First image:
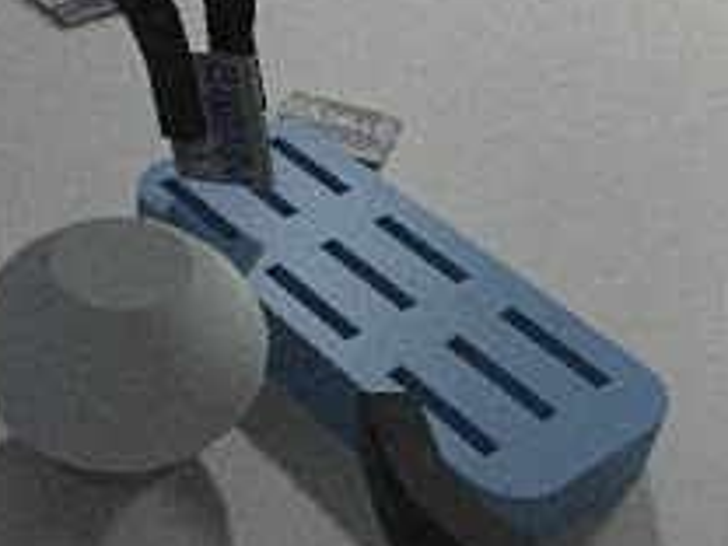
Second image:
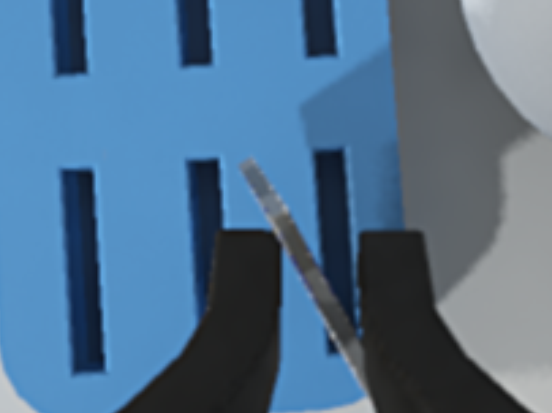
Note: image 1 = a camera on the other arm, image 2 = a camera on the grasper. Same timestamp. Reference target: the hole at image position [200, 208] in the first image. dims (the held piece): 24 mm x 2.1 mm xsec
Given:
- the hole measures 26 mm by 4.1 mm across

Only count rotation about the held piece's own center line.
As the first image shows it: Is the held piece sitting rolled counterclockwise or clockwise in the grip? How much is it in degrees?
29° counterclockwise
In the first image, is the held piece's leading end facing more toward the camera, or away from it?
away
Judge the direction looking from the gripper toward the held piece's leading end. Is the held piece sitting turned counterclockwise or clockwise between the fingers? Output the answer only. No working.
counterclockwise
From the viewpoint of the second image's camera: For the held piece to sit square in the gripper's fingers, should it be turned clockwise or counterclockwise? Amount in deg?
29° clockwise
